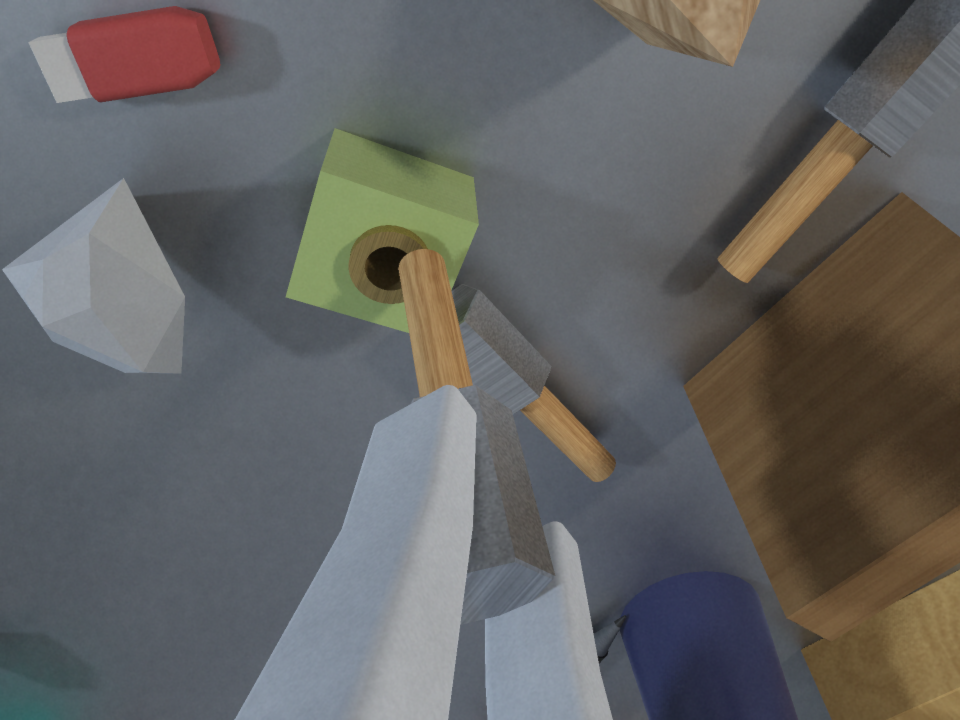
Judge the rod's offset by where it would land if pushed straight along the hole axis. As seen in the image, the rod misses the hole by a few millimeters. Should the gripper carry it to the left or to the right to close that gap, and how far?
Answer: To the left, 7.8 mm

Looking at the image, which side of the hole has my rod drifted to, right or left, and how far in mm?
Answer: Right, 7.8 mm

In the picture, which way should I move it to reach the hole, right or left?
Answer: left

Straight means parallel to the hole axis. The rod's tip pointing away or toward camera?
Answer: toward

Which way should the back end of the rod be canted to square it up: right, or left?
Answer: It should be canted left.

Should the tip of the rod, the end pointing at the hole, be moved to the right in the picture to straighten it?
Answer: Yes

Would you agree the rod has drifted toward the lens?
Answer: Yes
